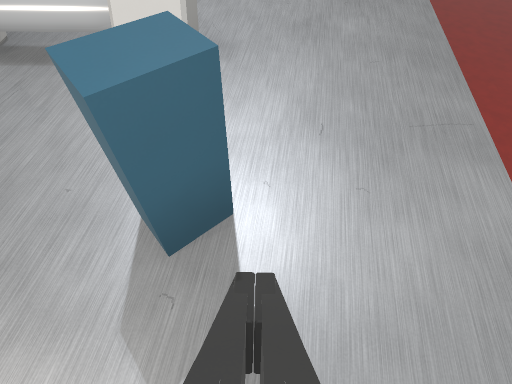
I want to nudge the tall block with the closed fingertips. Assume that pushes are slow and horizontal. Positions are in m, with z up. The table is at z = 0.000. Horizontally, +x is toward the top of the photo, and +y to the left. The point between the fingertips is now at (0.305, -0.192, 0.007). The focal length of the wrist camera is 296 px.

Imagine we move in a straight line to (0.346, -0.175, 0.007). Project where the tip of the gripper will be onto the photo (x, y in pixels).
(216, 201)

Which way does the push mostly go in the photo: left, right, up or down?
up

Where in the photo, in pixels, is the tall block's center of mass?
(168, 156)

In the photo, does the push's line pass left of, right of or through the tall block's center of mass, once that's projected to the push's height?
Right of it

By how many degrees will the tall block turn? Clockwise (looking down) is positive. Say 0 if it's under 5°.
-34
